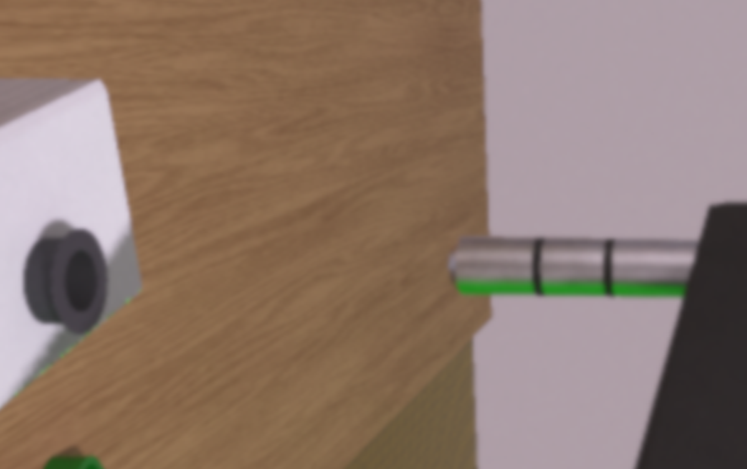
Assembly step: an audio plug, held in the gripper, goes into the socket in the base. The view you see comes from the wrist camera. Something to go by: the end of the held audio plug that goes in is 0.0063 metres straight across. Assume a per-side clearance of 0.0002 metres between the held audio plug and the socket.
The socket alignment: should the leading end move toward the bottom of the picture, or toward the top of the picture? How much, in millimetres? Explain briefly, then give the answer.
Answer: Leading end at [453, 265], socket at [80, 281]
Gap along the axis ≈ 39.6 mm
Pushed straight in, it lands at [88, 259]
Its miss has a component of 21.6 px toward the top of the picture
Scale that way ≈ 9.31 px/mm
Offset = 21.6 / 9.31 = 2.3 mm
Answer: down, 2.3 mm
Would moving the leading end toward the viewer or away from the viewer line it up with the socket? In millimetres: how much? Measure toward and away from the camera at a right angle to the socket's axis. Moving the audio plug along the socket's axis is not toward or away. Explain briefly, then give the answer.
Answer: Leading end at [453, 265], socket at [80, 281]
Gap along the axis ≈ 39.6 mm
Pushed straight in, it lands at [88, 259]
Its miss has a component of 7.7 px away from the viewer
Scale that way ≈ 4.83 px/mm
Offset = 7.7 / 4.83 = 1.6 mm
Answer: toward, 1.6 mm
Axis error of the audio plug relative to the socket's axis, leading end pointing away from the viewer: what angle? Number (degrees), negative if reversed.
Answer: 0
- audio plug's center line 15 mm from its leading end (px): [592, 267]
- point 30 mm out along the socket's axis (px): [359, 285]
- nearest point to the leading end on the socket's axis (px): [450, 286]
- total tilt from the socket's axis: 0°
